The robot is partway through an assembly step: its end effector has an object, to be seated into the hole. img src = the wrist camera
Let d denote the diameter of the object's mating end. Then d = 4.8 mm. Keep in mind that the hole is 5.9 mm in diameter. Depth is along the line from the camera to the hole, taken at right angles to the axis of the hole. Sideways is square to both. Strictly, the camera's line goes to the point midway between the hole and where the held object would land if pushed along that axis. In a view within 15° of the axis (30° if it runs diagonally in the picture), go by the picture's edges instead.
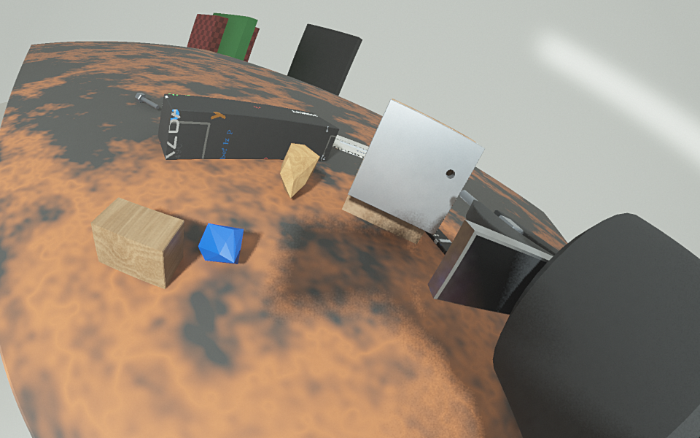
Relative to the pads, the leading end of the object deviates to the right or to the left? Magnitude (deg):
0 degrees
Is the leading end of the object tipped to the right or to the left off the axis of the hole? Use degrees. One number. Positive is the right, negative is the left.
-10
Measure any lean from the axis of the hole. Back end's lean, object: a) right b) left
a
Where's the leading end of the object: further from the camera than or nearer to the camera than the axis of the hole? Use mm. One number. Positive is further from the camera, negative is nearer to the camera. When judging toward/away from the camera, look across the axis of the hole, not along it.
8
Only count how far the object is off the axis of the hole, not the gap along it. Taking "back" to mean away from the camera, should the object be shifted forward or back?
forward
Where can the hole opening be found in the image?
(450, 174)
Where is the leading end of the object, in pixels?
(463, 194)
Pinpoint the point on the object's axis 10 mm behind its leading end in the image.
(470, 200)
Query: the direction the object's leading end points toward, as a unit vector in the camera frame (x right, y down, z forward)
[-0.02, -0.41, 0.91]
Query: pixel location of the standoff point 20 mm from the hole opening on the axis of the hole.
(456, 183)
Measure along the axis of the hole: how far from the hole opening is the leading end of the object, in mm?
19 mm
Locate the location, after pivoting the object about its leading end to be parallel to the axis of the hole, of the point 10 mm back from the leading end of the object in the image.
(466, 200)
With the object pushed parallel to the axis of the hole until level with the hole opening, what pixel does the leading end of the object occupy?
(457, 183)
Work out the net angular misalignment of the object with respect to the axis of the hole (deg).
12 degrees
